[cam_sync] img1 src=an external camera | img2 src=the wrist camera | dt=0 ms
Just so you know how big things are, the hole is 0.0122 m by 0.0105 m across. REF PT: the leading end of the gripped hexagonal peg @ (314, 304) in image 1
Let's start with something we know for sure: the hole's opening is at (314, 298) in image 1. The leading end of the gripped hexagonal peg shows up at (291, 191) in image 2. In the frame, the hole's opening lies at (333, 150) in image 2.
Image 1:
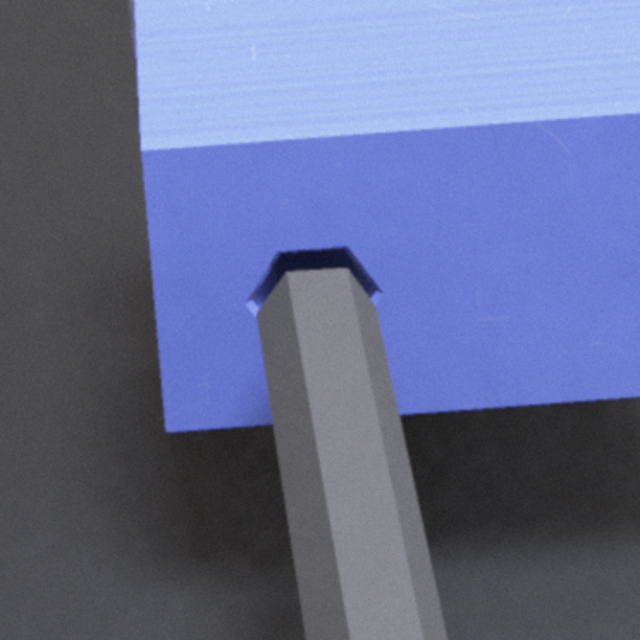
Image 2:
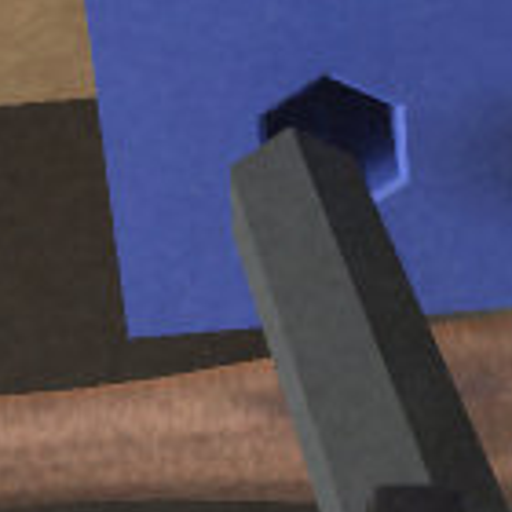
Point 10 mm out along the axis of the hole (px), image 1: (323, 359)
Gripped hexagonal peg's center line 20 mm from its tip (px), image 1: (342, 455)
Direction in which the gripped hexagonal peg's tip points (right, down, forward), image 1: [-0.08, -0.62, 0.78]
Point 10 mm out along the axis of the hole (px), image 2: (339, 205)
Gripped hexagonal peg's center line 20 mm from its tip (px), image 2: (333, 302)
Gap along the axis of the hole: 6.0 mm
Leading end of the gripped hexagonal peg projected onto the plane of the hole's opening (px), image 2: (289, 157)
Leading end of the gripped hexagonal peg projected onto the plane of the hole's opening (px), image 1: (309, 268)

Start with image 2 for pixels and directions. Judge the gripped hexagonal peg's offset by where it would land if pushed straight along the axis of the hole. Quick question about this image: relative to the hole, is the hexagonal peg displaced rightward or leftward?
It's displaced leftward.

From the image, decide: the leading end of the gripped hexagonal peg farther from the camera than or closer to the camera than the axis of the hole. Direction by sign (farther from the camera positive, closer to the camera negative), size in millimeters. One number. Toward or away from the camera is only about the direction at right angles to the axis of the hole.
+0.3

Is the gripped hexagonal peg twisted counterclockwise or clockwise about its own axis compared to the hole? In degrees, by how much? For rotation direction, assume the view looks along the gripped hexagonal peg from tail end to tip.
2.5° clockwise

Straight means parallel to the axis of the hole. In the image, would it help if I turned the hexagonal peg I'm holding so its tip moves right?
Yes

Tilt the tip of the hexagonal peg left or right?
Right

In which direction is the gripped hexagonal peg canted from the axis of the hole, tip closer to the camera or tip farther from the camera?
Farther

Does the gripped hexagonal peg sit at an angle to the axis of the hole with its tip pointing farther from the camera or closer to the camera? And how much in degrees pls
1.7° farther
